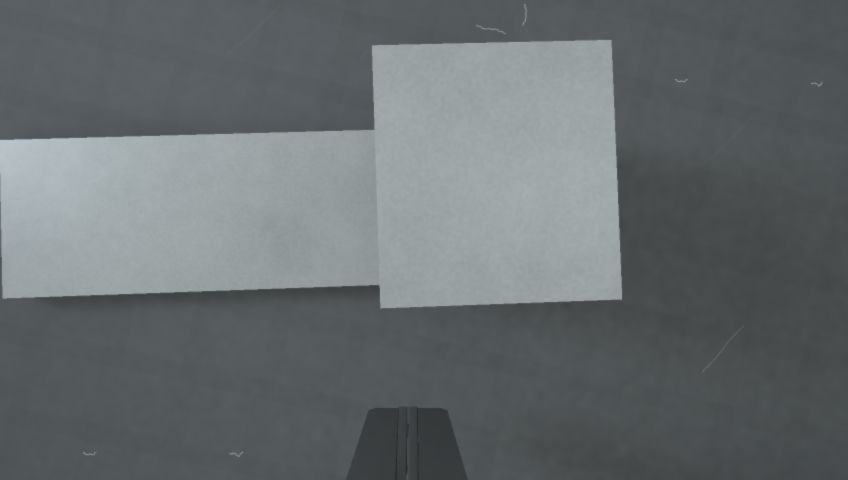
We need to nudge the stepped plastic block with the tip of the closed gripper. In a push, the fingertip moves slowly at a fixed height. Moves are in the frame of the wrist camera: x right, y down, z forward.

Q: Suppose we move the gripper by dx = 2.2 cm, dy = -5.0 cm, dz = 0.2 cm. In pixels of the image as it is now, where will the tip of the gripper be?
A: [496, 214]

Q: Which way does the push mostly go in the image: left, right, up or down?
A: up

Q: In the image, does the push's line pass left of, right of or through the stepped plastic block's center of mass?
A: Right of it

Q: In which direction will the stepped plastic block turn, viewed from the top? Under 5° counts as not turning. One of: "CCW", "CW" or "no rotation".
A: CCW
